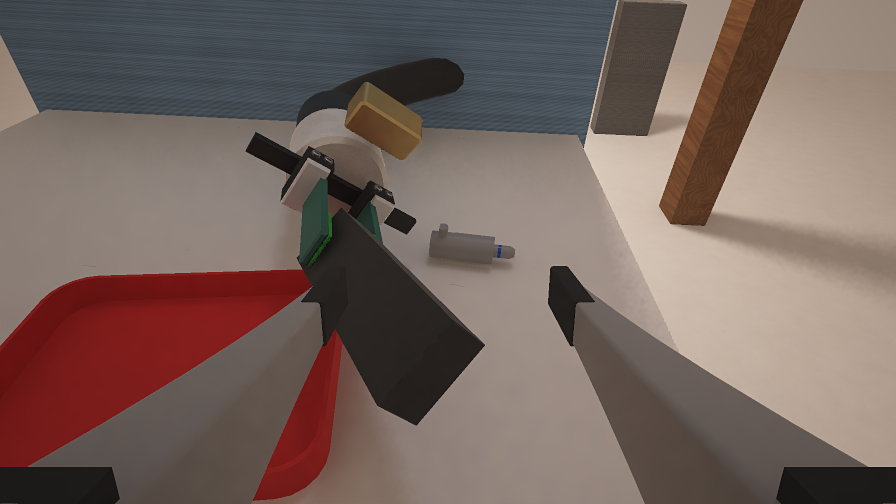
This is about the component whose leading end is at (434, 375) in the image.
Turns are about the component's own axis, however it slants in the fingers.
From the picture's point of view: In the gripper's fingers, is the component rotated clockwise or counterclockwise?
clockwise
